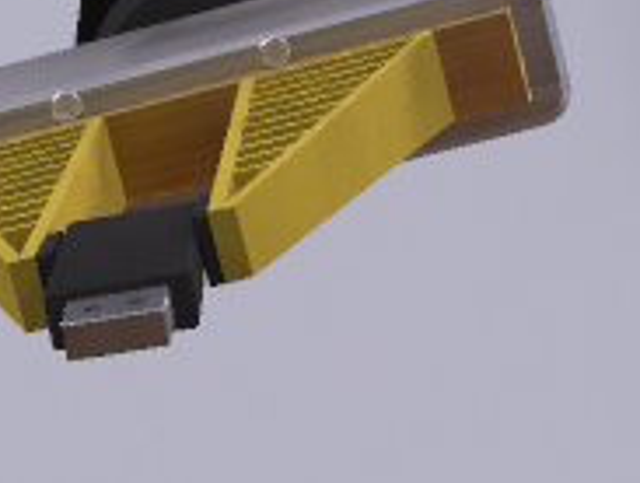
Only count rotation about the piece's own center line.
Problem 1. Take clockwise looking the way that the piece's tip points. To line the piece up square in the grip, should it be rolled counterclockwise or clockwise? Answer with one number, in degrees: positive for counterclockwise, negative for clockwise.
-5
